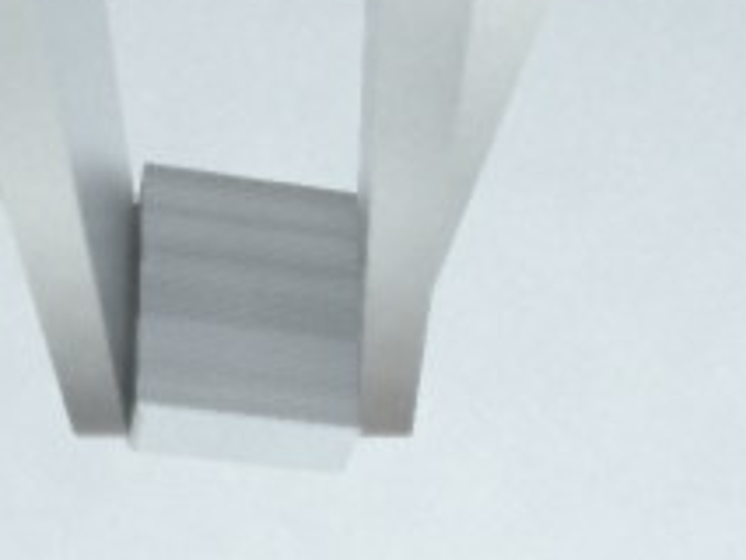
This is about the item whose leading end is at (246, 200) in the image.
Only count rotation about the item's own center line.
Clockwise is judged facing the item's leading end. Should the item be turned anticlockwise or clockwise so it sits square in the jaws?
clockwise
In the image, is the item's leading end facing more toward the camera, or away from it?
away
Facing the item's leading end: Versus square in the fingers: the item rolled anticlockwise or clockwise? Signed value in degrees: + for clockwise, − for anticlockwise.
-12
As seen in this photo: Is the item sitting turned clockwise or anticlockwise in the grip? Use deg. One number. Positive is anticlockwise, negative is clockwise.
-12
